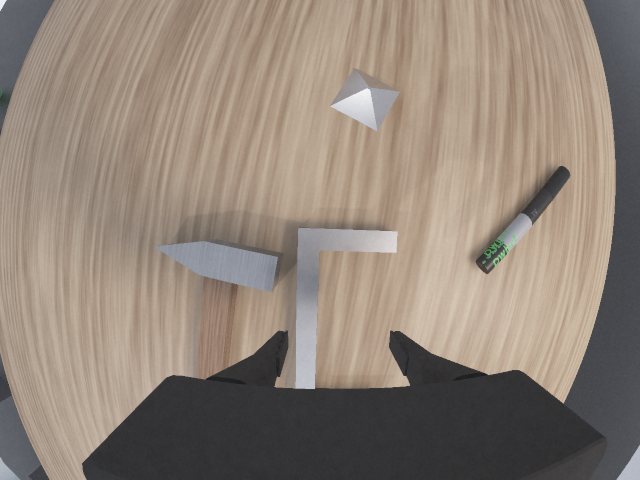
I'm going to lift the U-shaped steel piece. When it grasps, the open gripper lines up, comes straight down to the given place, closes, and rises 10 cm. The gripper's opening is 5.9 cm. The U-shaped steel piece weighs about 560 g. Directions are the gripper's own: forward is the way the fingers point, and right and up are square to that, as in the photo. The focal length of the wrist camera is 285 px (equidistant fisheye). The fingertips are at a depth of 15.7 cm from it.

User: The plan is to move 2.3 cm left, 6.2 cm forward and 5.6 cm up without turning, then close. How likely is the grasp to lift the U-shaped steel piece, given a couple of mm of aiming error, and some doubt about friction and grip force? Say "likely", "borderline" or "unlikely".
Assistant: unlikely
